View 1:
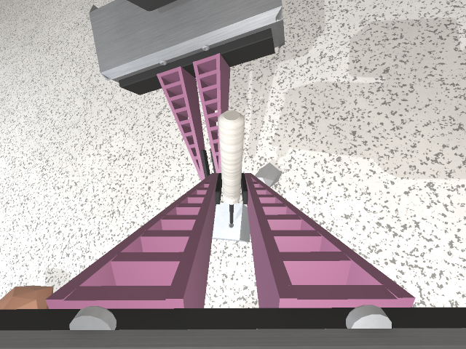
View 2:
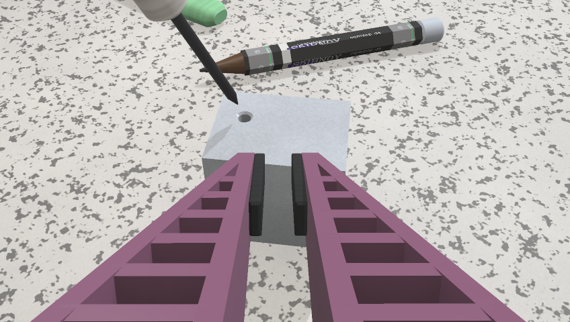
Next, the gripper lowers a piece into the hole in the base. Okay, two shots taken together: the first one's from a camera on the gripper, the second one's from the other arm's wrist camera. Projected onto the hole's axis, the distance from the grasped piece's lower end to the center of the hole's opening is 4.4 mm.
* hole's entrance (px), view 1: (231, 225)
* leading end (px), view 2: (237, 104)
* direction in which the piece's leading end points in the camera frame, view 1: [-0.01, 0.61, 0.79]
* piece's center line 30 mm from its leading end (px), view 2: (186, 30)
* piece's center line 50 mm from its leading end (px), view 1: (231, 187)
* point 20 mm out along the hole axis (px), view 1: (222, 221)
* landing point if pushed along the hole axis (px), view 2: (238, 116)
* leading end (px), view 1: (231, 224)

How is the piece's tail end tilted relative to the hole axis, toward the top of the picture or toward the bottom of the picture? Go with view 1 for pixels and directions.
up

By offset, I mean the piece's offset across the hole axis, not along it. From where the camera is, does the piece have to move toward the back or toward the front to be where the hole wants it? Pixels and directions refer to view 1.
back

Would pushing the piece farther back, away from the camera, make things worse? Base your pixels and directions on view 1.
No

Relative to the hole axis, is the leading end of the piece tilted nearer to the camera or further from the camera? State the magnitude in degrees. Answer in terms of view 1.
further, 10 degrees

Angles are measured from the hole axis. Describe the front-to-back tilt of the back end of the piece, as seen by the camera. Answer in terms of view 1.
Leaning toward the camera
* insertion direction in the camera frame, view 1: [0.31, 0.34, 0.89]
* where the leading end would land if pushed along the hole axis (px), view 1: (233, 224)
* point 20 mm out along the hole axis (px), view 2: (240, 54)
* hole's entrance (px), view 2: (244, 116)

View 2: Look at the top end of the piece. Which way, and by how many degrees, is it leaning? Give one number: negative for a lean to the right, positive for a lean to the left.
+19°

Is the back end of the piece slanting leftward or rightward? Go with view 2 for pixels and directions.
It slants leftward.

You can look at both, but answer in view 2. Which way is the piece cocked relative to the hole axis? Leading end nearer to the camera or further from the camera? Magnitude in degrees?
further, 15 degrees

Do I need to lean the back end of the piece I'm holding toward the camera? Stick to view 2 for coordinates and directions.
No.
